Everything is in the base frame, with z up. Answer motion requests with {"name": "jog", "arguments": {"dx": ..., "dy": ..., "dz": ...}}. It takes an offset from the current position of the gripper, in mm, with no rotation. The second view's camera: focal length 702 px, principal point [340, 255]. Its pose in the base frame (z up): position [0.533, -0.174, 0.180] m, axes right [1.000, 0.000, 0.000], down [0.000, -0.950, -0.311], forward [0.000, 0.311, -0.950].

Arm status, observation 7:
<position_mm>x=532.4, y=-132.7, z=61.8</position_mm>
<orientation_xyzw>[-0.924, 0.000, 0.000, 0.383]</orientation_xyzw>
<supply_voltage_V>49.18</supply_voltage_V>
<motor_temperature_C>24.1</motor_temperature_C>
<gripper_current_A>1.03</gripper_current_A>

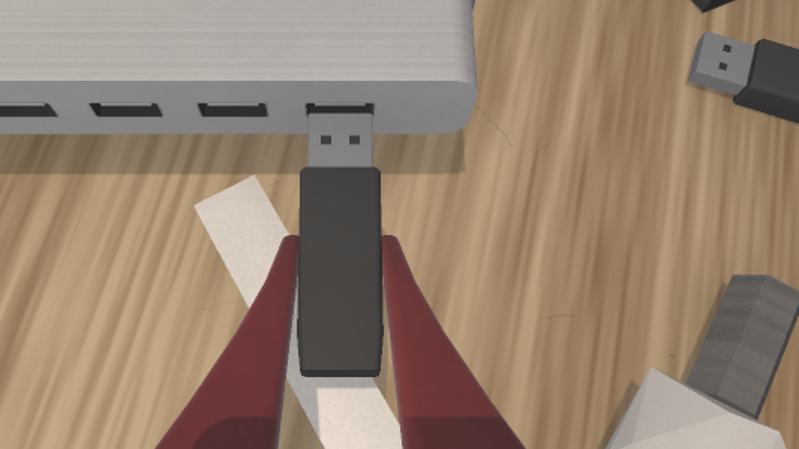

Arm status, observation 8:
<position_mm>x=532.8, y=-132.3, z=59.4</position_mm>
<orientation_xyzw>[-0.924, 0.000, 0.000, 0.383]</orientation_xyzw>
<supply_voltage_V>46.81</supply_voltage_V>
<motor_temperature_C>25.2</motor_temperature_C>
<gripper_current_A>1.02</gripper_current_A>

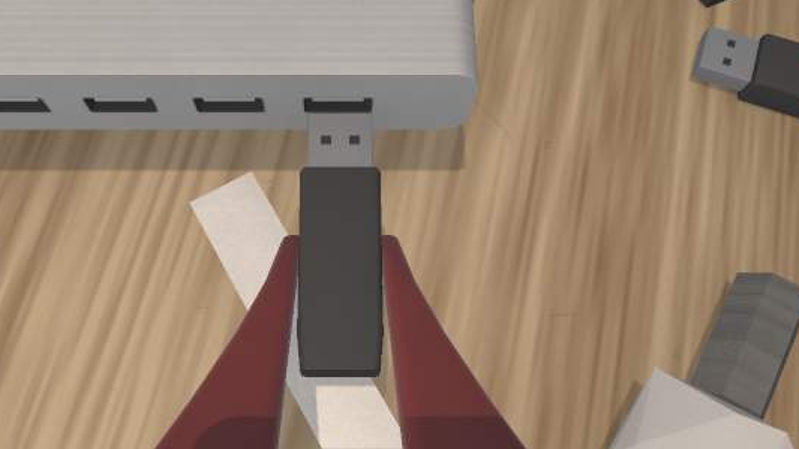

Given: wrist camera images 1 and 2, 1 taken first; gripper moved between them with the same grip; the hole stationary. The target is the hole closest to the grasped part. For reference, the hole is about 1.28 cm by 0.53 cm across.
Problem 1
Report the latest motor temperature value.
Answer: 25.2 C

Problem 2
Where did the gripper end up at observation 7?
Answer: x=532.4, y=-132.7, z=61.8

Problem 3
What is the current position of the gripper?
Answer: x=532.8, y=-132.3, z=59.4
